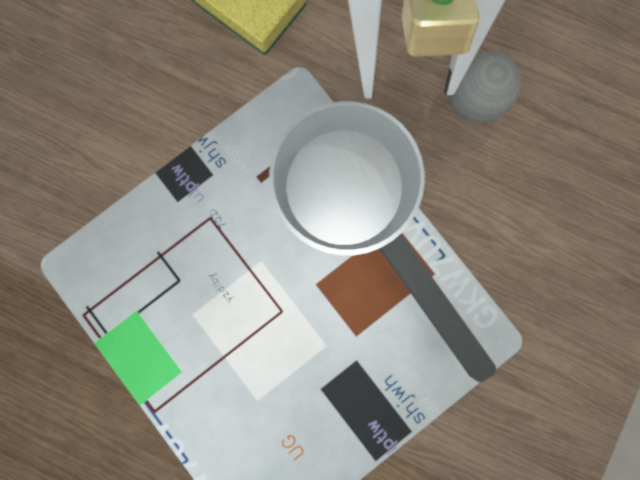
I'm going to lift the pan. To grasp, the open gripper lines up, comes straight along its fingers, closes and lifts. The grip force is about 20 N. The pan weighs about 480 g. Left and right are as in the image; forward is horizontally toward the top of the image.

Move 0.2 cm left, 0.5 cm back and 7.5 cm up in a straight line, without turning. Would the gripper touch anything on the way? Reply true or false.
false
